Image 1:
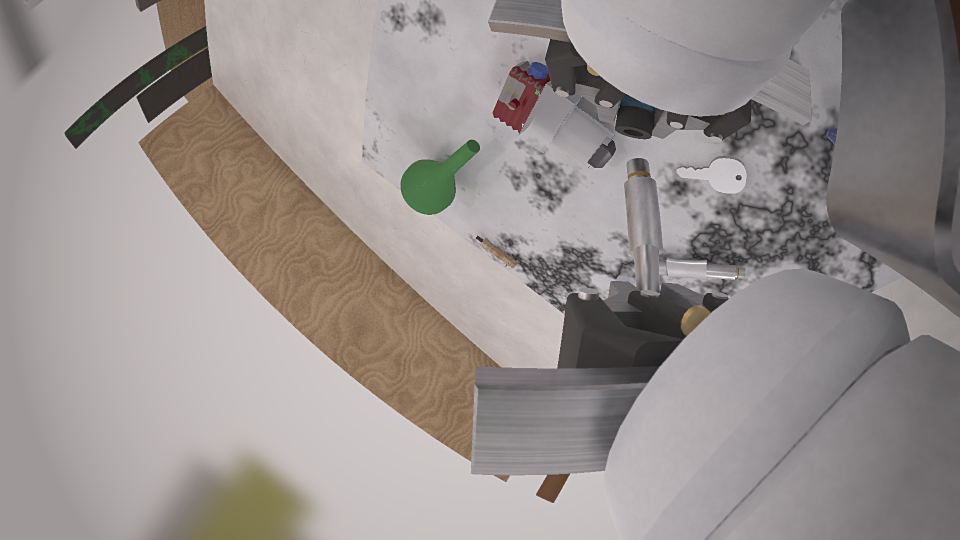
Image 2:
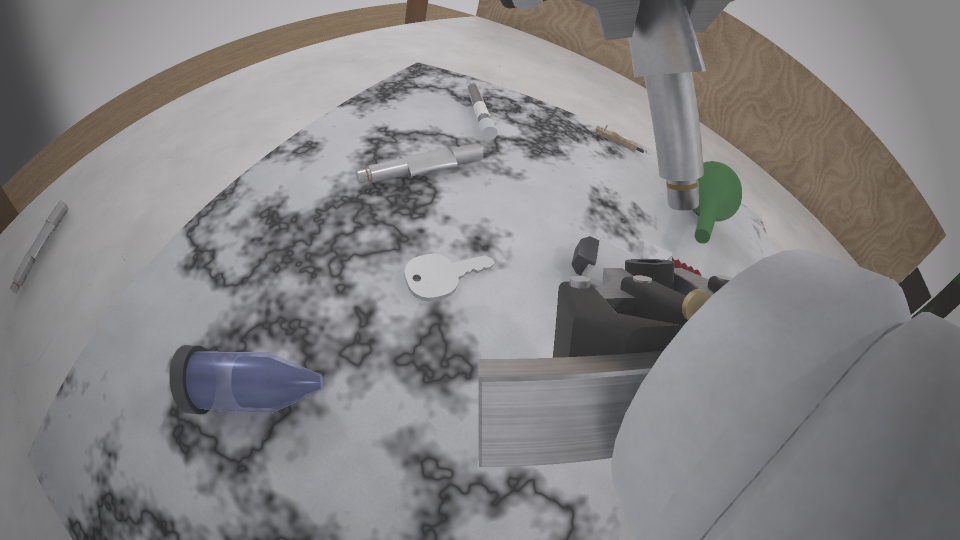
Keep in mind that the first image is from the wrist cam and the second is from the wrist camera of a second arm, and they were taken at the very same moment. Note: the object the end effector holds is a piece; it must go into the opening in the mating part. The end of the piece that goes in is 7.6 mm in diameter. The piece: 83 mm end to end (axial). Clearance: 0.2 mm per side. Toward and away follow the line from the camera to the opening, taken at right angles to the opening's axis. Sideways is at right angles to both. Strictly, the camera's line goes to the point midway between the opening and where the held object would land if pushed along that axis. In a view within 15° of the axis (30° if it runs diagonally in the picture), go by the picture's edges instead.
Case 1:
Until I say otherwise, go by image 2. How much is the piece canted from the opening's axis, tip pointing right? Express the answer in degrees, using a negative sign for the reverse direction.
+2
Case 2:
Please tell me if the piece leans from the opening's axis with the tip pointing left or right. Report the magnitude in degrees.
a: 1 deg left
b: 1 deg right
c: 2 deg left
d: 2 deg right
d
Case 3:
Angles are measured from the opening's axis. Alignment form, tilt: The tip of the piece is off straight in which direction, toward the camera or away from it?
The tip is off straight by 24° away from the camera.
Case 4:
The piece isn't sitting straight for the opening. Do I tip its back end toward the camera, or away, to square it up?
Away
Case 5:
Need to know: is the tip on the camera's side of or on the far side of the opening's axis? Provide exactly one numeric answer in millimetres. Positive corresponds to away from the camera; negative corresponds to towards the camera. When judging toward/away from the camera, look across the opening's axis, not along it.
-17.0
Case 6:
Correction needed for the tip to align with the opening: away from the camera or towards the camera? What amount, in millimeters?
away, 17.0 mm
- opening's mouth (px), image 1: [633, 132]
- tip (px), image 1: [637, 163]
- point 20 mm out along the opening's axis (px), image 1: [623, 182]
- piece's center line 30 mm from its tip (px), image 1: [646, 253]
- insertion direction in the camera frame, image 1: [0.20, -0.96, -0.21]
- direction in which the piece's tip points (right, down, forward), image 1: [0.04, -0.98, 0.18]
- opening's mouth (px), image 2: [649, 261]
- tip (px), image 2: [683, 204]
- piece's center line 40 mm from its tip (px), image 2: [657, 27]
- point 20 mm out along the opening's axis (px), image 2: [648, 190]
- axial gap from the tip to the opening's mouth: 15.2 mm
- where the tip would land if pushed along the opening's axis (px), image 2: [683, 270]
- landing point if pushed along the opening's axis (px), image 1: [644, 120]
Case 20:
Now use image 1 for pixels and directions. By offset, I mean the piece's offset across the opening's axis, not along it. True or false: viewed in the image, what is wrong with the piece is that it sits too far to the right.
True
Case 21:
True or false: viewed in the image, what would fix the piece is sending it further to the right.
False
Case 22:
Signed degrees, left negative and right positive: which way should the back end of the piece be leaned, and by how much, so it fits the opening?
-16°
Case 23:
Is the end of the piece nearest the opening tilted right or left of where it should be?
left
